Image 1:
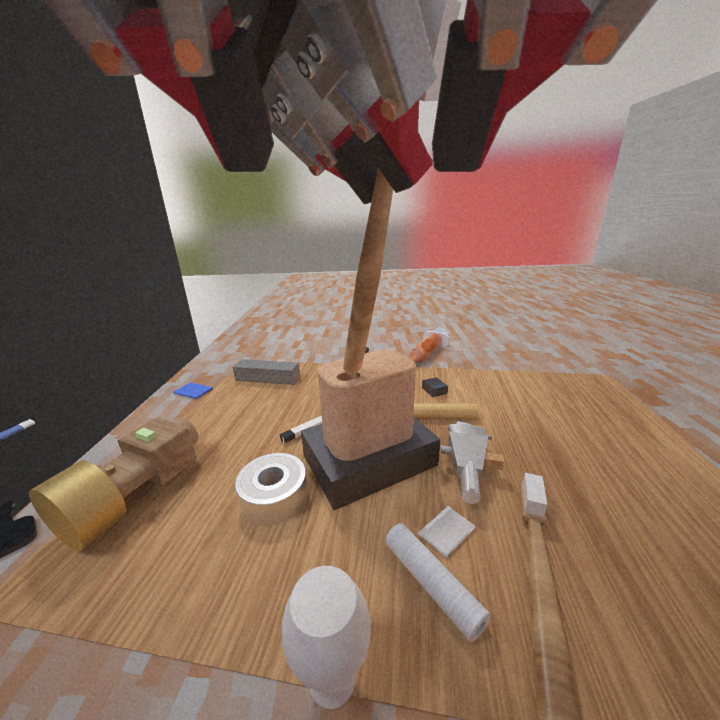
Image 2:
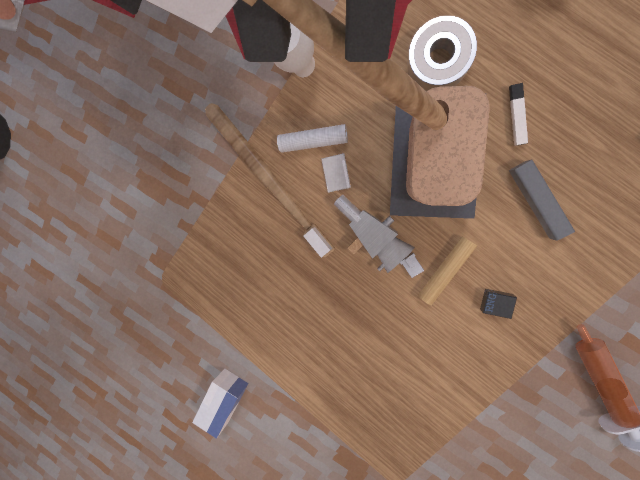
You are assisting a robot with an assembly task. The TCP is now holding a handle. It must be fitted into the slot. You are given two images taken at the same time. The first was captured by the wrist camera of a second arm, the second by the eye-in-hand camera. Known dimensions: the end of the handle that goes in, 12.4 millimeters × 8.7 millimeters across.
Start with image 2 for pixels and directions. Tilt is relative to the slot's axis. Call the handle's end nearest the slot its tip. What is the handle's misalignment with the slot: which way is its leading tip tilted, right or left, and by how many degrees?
Right, 22 degrees
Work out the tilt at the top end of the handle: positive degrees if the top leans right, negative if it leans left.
-22°
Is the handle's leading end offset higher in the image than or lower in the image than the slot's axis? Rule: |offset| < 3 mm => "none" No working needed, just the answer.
none
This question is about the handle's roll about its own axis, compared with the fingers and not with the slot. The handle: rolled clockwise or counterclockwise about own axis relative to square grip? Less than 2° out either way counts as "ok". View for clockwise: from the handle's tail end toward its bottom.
counterclockwise
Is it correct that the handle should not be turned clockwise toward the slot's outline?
No
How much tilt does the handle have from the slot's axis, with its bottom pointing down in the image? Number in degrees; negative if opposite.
1
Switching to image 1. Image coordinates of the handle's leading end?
(351, 371)
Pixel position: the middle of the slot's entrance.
(348, 375)
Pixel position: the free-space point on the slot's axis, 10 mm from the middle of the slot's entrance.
(347, 359)
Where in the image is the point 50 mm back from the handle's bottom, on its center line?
(364, 298)
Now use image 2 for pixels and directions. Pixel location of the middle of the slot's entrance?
(437, 114)
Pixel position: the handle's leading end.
(438, 118)
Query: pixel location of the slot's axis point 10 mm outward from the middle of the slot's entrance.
(440, 109)
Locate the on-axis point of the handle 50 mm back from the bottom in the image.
(401, 90)
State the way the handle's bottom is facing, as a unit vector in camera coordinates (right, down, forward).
[0.56, -0.10, 0.82]
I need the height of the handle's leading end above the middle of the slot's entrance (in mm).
2.4 mm
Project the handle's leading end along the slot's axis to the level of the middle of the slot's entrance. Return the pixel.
(437, 119)
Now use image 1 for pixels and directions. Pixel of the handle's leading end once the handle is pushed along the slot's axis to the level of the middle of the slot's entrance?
(352, 374)
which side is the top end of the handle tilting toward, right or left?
right
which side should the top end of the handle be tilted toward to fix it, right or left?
left
